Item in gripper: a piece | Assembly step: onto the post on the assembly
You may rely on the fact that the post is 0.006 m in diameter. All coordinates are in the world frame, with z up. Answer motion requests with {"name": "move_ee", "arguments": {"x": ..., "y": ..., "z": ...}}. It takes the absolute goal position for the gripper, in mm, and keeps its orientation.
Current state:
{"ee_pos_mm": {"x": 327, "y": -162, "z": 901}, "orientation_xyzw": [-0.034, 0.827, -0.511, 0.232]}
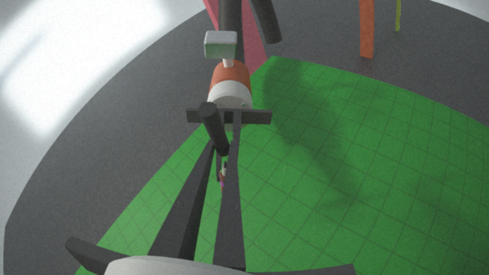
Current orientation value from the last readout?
[-0.034, 0.827, -0.511, 0.232]
